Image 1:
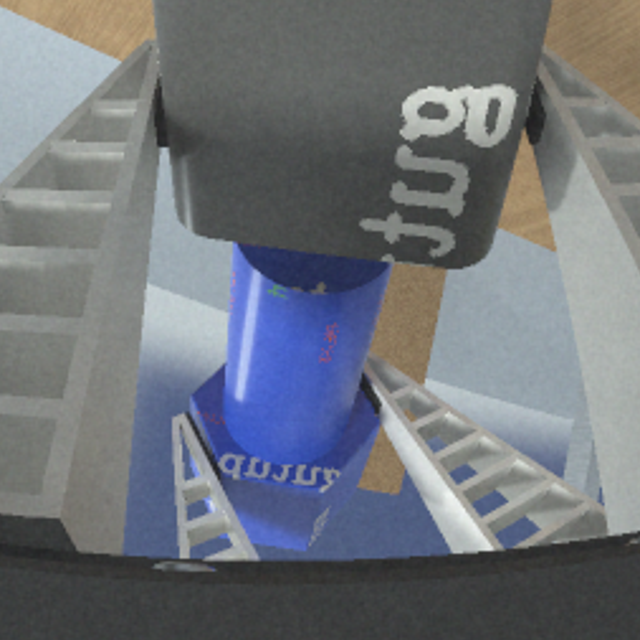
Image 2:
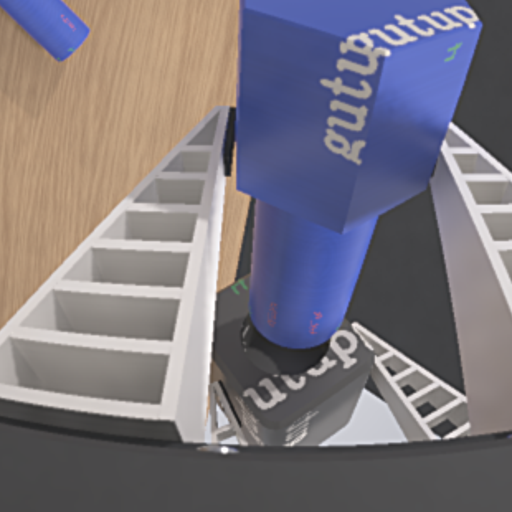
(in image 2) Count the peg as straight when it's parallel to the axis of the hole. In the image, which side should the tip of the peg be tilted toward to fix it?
Right

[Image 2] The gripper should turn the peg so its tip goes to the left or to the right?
So the tip goes to the right.

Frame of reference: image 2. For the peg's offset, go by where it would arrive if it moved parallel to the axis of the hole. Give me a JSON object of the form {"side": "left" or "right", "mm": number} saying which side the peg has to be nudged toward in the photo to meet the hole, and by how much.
{"side": "left", "mm": 3.1}

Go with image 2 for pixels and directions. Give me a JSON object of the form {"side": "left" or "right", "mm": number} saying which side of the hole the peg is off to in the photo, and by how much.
{"side": "right", "mm": 3.1}
